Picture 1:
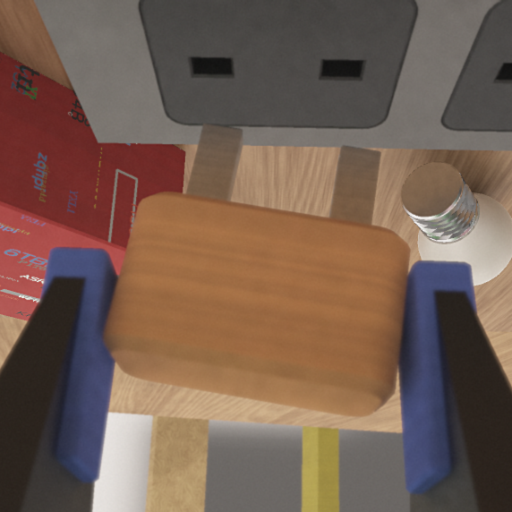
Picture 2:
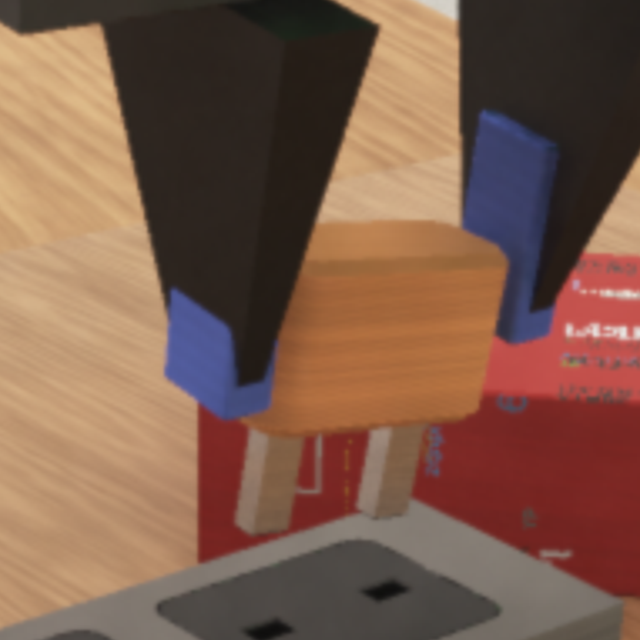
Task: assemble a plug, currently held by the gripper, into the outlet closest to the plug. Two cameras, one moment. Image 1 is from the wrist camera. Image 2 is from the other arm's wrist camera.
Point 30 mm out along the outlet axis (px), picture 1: x=272, y=231
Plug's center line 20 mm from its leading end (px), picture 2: x=346, y=386
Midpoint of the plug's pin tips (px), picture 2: x=322, y=521
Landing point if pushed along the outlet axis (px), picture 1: x=292, y=64

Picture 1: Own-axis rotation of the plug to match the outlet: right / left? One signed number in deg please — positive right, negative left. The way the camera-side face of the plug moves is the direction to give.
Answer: -1.5
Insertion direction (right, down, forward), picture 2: [-0.02, 0.84, 0.54]
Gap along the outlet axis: 15 mm
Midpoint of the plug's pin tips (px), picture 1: x=291, y=142

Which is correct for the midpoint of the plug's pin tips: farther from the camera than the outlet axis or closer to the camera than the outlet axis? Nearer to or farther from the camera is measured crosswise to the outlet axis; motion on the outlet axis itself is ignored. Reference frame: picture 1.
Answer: Closer
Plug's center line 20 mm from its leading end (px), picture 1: x=270, y=253

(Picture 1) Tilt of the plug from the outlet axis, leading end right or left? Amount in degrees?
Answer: 8.3 degrees right

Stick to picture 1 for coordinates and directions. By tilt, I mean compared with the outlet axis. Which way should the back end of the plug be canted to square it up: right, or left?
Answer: It should be canted right.
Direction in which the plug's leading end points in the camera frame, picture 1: [0.17, -0.93, 0.34]
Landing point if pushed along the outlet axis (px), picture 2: x=319, y=616
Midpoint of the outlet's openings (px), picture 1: x=276, y=69

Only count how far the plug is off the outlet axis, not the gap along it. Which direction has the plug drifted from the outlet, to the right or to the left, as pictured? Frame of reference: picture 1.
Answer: It has drifted to the right.

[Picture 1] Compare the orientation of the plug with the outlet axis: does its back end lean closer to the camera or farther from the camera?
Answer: Closer

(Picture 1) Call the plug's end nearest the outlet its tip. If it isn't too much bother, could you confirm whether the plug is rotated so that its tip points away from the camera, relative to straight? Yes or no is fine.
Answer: Yes
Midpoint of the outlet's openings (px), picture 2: x=328, y=608

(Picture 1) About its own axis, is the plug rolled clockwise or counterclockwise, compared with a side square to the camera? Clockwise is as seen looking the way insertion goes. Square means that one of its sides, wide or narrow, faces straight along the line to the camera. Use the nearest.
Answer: Counterclockwise
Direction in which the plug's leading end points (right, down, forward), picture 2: [-0.16, 0.86, 0.48]
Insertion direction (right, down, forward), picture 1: [0.03, -0.96, 0.29]
